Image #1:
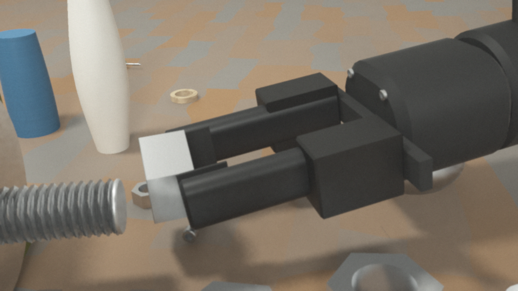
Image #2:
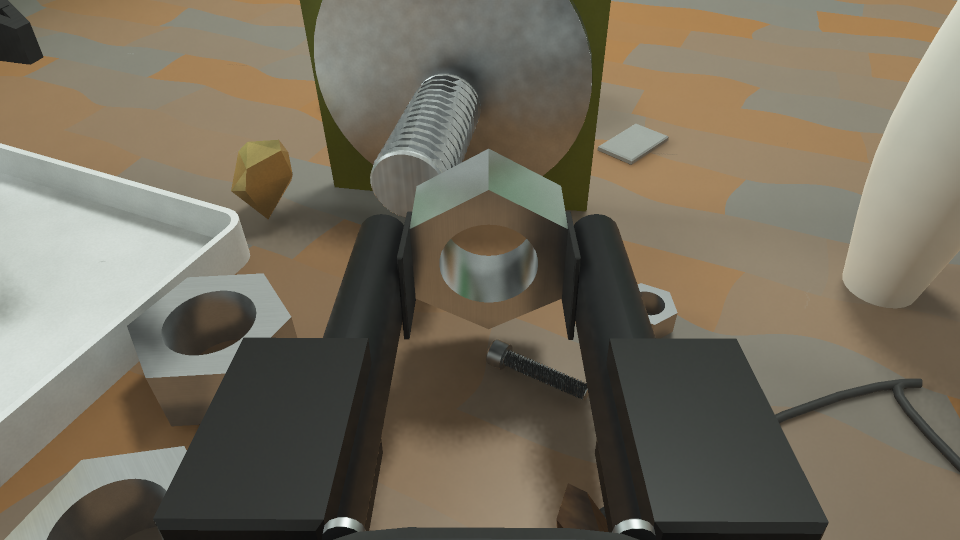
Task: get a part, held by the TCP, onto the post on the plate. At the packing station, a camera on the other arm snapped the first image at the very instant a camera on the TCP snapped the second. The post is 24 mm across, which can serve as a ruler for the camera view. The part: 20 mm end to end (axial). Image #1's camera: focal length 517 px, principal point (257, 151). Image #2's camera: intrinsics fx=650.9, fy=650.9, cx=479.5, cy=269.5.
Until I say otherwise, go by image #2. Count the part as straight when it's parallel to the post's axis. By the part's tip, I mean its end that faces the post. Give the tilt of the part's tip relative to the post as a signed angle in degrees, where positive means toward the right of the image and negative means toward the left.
-9°
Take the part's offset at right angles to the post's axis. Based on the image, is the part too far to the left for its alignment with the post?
No
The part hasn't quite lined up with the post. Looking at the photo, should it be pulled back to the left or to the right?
It should be pulled back to the left.
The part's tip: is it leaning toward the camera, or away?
away
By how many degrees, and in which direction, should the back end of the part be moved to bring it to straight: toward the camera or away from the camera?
6°, away from the camera
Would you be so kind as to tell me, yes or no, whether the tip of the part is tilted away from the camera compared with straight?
Yes
